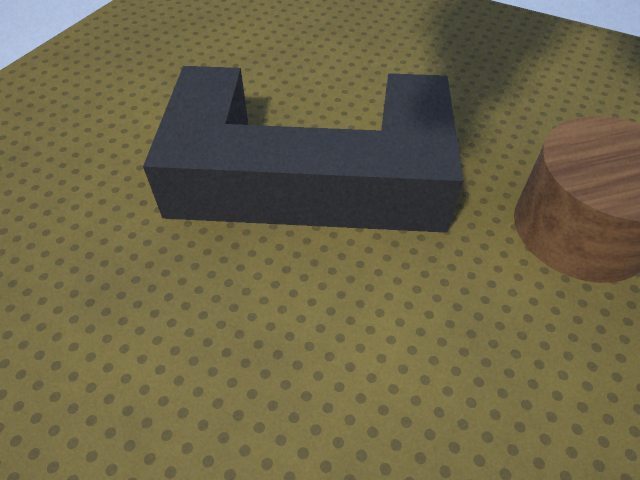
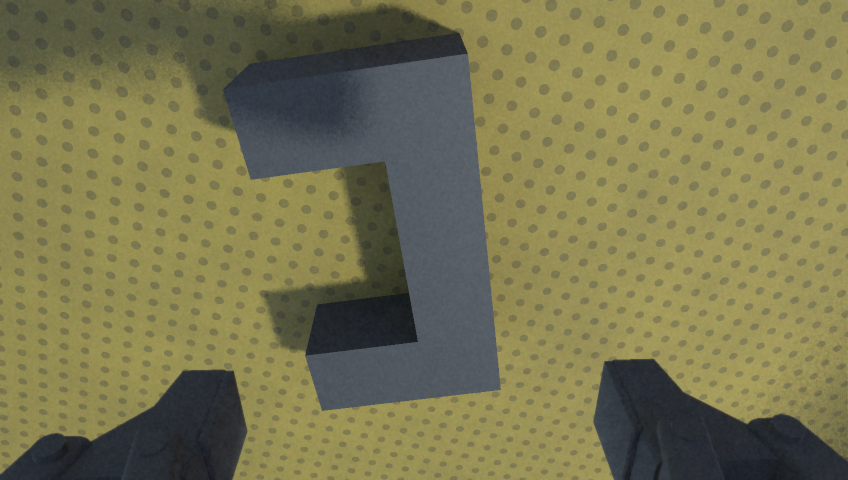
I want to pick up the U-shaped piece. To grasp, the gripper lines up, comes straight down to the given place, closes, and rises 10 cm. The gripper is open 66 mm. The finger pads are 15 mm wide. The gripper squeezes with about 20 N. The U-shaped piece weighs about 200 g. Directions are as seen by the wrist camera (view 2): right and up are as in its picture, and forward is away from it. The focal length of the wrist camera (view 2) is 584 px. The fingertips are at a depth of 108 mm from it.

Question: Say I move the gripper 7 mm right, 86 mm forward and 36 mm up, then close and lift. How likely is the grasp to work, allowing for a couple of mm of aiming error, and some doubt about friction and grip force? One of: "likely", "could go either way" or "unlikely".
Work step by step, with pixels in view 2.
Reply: Open fingertips: [343, 221] and [541, 216]
Their height above the table: 36 mm
Way in: clear.
Between the pads: nothing. They close 2 mm short of it.
Answer: unlikely

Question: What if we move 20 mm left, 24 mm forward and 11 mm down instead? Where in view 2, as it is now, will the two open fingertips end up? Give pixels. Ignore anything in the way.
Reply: [187, 418] and [478, 411]

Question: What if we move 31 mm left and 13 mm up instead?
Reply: [74, 330] and [432, 322]
